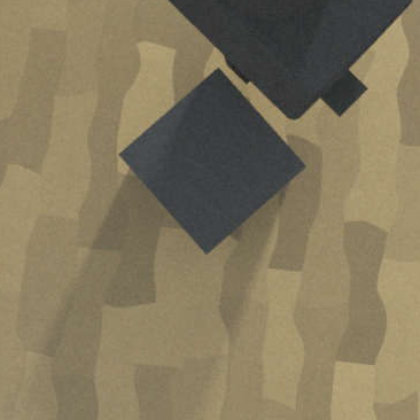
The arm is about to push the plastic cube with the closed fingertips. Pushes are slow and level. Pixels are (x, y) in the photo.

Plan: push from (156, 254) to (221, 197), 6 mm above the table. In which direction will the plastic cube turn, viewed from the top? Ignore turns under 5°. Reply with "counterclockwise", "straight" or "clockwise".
counterclockwise
